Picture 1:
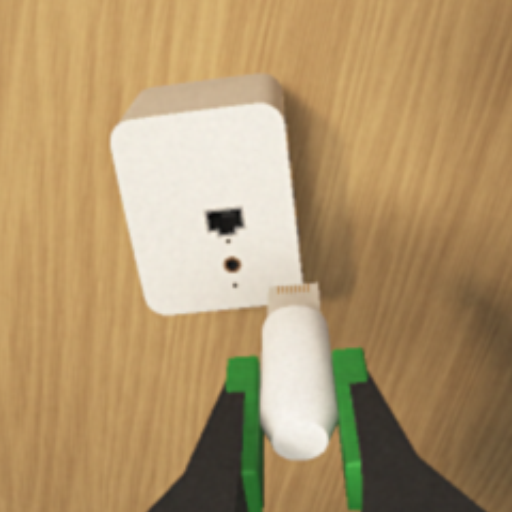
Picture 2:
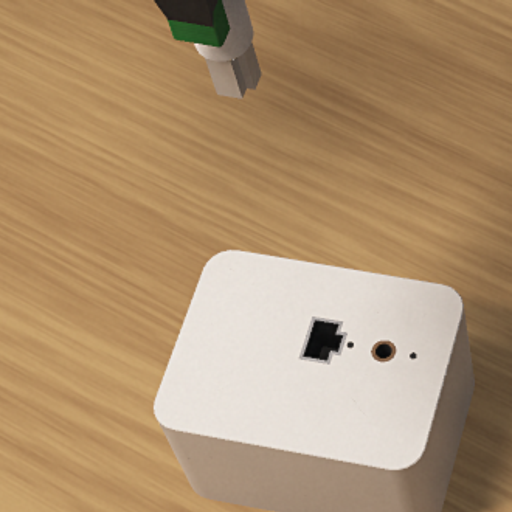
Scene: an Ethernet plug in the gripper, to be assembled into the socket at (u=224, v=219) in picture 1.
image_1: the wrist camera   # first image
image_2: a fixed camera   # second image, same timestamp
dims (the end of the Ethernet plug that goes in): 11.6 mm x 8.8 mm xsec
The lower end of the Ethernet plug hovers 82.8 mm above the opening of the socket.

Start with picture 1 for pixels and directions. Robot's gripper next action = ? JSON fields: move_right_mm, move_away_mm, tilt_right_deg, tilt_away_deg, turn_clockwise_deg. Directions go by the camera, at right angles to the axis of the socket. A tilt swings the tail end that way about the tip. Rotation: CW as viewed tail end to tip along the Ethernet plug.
{"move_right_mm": -20.8, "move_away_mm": 19.3, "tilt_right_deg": 1, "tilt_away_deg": 0, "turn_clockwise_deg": -2}
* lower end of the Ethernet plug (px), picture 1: [294, 296]
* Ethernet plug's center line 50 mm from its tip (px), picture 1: [299, 439]
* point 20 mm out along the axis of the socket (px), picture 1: [221, 245]
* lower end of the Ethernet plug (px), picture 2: [237, 79]
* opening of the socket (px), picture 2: [321, 340]
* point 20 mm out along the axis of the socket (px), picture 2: [310, 303]
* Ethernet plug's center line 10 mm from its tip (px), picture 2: [229, 52]
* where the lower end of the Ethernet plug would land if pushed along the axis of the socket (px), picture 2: [292, 261]
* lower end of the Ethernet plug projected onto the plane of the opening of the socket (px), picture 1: [287, 171]
